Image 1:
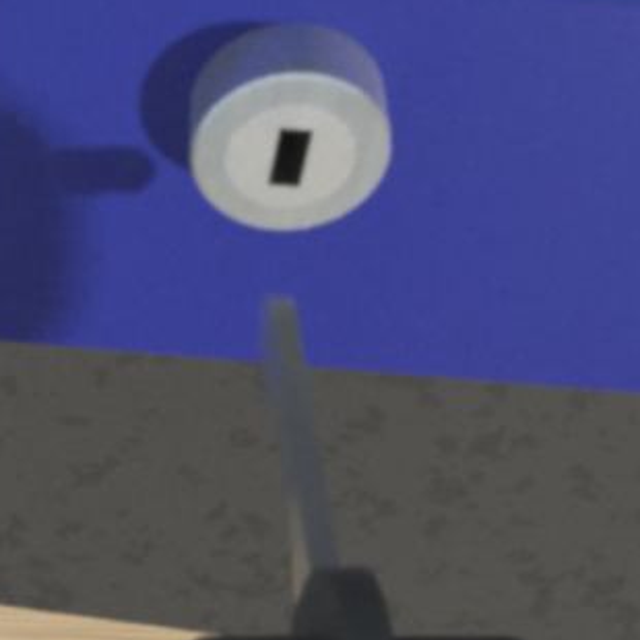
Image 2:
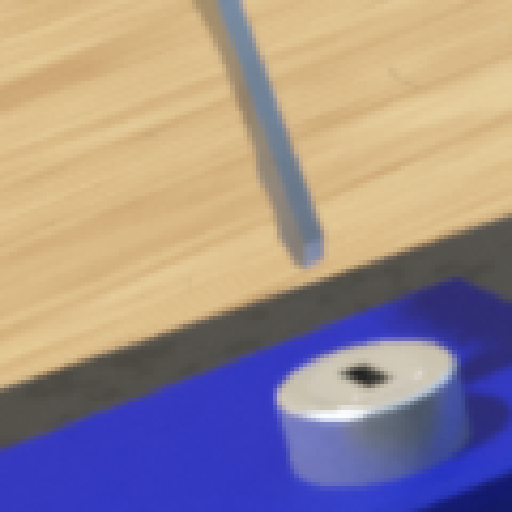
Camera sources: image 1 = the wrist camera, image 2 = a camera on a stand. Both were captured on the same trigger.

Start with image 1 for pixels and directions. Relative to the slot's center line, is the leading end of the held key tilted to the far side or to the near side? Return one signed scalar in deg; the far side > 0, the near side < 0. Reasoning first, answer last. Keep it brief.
If it were straight, the held key would be seen about 44° from end-on
It's seen about 49° from end-on
Its rear end leans 49 - 44 = 5° to the far side, so its leading end points to the near side
=> -5
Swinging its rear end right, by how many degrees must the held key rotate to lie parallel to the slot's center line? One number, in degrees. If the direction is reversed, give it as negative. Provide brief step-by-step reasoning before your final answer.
Leading end at (272, 300)
30 mm back along its center line: (315, 570)
If it were straight, that would be at (287, 555)
The difference has a component of 26.2 px right
At about 12.45 px/mm, that's 26.2 / 12.45 = 2.1 mm
Its rear end leans asin(2.1 / 30) = 4° that way, so its leading end points left
=> -4
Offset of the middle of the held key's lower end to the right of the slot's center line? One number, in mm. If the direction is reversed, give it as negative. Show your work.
Leading end at (272, 300), slot at (290, 157)
Gap along the axis ≈ 10.6 mm
Pushed straight in, it lands at (268, 226)
Its miss has a component of 26.1 px left
Scale that way ≈ 10.53 px/mm
Offset = 26.1 / 10.53 = 2.5 mm
=> -2.5
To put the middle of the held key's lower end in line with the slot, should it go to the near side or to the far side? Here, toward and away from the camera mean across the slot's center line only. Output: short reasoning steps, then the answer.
Image 1: leading end at (272, 300), slot at (290, 157)
Image 2: leading end at (310, 262), slot at (365, 376)
Let g be the gap along the axis, d the offset away from image 1's camera, and s the offset to the right in image 1
s ≈ -2.5 mm
In image 1 it looks 13.1 mm out along the axis: 0.62 g + 0.78 d + 0.01 s = 13.1
In image 2 it looks 12.9 mm out along the axis: 0.93 g + 0.3 d - 0.22 s = 12.9
Solving: g = 10.6 mm, d = 8.4 mm
=> near side
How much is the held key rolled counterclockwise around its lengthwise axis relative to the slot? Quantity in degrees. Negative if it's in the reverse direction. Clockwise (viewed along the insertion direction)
1
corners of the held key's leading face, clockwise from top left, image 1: (261, 294), (287, 294), (284, 307), (258, 307)
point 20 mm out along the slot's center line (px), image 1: (301, 304)
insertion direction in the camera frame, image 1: [0.09, -0.75, 0.65]
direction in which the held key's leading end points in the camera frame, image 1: [0.00, -0.80, 0.60]
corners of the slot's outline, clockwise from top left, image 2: (337, 373), (363, 363), (394, 379), (368, 389)
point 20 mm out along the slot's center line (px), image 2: (325, 199)
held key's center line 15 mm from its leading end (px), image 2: (264, 133)
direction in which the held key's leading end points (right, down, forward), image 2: [0.23, 0.90, 0.38]
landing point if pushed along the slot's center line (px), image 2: (331, 354)
